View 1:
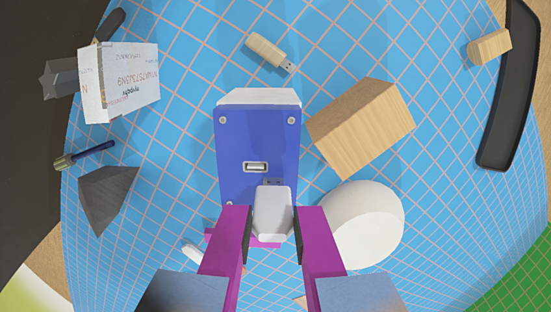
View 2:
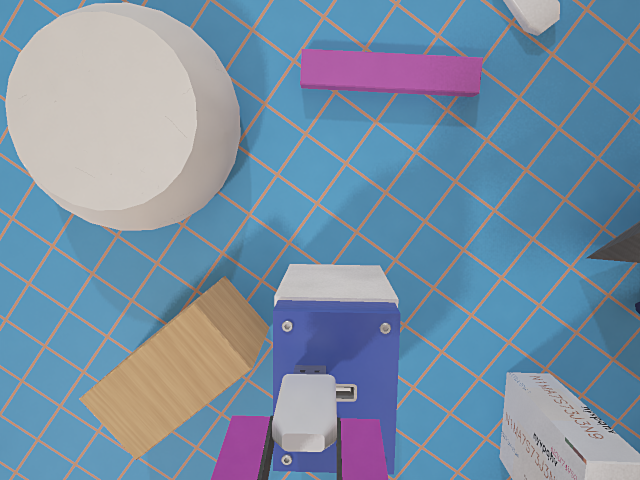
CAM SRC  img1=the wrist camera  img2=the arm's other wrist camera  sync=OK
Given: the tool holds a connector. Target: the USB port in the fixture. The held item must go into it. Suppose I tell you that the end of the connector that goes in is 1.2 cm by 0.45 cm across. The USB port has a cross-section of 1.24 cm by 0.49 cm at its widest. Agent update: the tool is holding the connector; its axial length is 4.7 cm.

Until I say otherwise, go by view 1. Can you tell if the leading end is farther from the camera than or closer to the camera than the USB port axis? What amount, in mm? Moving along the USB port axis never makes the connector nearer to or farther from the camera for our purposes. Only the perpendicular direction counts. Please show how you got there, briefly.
View 1: leading end at (273, 180), USB port at (255, 166)
View 2: leading end at (310, 370), USB port at (337, 392)
Let g be the gap along the axis, d the offset away from view 1's camera, and s the offset to the right in view 1
s ≈ 11.1 mm
In view 1 it looks 6.0 mm out along the axis: 0.45 g + 0.89 d - 0.08 s = 6.0
In view 2 it looks -7.9 mm out along the axis: 0.45 g - 0.88 d - 0.11 s = -7.9
Solving: g = 0.1 mm, d = 7.7 mm
Final answer: 7.7 mm farther
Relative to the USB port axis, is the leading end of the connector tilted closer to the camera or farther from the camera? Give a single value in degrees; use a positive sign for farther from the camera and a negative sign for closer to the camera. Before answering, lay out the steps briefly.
Leading end at (273, 180)
30 mm back along its center line: (272, 212)
If it were straight, that would be at (273, 211)
The difference has a component of 1.1 px farther from the camera
At about 1.65 px/mm, that's 1.1 / 1.65 = 0.7 mm
Its back end leans asin(0.7 / 30) = 1° that way, so its leading end points closer to the camera
Final answer: -1
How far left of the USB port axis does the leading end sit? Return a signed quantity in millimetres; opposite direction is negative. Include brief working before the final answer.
Leading end at (273, 180), USB port at (255, 166)
Gap along the axis ≈ 0.2 mm
Pushed straight in, it lands at (273, 180)
Its miss has a component of 19.2 px right
Scale that way ≈ 1.72 px/mm
Offset = 19.2 / 1.72 = 11.2 mm
Final answer: -11.2
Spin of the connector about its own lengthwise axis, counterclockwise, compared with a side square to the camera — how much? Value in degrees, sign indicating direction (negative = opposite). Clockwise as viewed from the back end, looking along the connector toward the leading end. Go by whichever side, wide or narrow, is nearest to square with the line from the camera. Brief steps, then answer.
Across its leading end, its midline runs from (263, 180) to (283, 180)
Square to the camera, that would run from (263, 180) to (283, 180)
So it's rolled about 0°
Final answer: 0
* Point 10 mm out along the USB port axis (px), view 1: (254, 175)
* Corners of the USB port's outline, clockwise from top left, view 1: (244, 162), (266, 163), (266, 170), (244, 170)
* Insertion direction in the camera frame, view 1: [-0.01, -0.40, 0.92]
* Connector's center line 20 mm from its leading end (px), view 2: (307, 395)
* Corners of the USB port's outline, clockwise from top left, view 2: (321, 385), (354, 386), (354, 399), (321, 398)
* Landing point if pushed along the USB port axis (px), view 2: (310, 370)
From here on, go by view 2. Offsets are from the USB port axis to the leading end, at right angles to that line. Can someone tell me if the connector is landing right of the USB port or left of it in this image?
It's landing left of it.
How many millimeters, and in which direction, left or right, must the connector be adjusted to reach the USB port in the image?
10.7 mm, right
